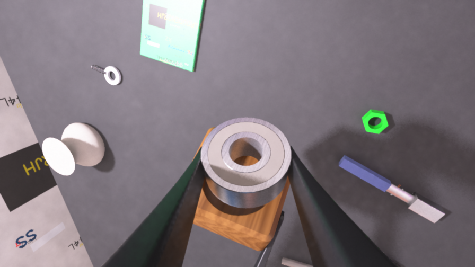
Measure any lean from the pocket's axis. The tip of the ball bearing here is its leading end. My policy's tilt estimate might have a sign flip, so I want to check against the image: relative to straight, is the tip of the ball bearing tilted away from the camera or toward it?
The tip is tilted toward the camera.

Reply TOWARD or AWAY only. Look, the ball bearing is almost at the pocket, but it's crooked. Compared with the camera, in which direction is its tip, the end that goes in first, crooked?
TOWARD

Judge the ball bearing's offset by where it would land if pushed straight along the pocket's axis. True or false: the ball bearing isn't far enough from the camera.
True

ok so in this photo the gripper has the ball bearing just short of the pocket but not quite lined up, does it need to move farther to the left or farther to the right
farther to the left

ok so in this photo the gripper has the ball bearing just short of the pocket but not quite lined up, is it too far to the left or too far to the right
too far to the right
